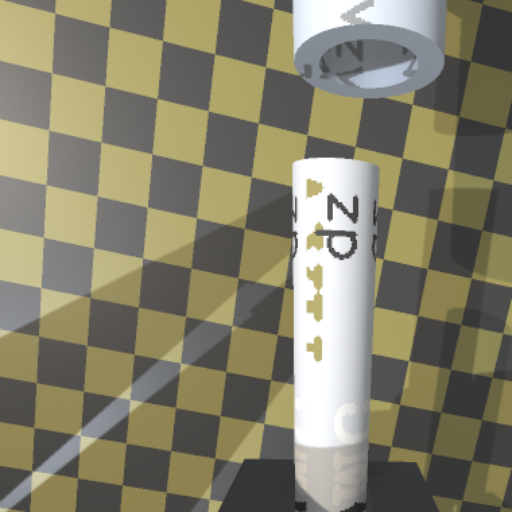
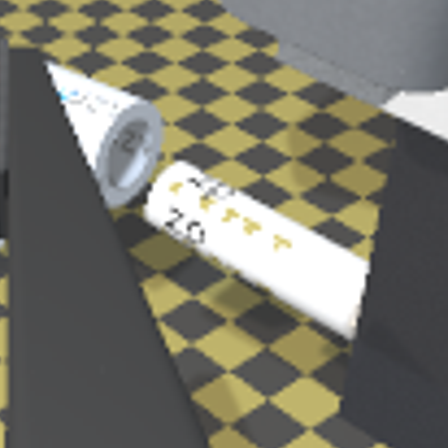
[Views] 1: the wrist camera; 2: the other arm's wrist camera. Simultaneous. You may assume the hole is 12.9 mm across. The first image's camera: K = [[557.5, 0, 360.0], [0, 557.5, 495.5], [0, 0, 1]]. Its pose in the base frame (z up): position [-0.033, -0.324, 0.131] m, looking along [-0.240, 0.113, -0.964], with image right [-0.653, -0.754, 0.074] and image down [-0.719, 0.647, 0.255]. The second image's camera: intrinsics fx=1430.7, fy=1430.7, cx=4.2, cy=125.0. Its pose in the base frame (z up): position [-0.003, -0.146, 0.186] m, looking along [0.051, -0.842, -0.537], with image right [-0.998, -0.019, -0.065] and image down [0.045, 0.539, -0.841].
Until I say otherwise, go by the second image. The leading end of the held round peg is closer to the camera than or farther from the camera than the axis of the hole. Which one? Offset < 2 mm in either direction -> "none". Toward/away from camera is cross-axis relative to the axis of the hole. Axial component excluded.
closer
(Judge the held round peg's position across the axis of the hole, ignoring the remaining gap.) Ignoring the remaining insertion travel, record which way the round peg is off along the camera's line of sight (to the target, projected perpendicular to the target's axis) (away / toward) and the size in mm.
Toward, 2.6 mm
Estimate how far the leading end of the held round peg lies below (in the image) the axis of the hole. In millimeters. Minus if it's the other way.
3.5
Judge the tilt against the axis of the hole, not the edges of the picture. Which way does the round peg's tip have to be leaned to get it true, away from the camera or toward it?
Away
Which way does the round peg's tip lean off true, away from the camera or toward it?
Toward
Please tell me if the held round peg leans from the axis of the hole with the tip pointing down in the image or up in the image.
up
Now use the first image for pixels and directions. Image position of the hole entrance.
[369, 65]
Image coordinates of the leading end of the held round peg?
[336, 167]
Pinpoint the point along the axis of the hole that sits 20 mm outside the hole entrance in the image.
[367, 232]
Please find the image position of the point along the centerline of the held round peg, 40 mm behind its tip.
[331, 448]
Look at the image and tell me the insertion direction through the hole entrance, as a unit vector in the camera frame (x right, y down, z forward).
[0.01, -0.97, -0.25]
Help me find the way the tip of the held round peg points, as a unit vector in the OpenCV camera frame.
[0.03, -0.93, -0.35]
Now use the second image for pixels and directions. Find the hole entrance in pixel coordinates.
[129, 154]
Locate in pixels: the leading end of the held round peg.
[168, 193]
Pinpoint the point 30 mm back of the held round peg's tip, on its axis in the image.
[319, 278]
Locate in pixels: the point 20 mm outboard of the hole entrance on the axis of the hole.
[224, 194]
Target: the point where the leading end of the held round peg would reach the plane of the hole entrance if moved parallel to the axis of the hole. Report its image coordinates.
[113, 169]
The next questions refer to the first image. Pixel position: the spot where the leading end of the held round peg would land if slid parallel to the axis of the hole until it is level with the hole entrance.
[336, 67]
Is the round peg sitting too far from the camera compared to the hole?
Yes
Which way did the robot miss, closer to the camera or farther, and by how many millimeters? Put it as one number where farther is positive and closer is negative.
+0.7 mm
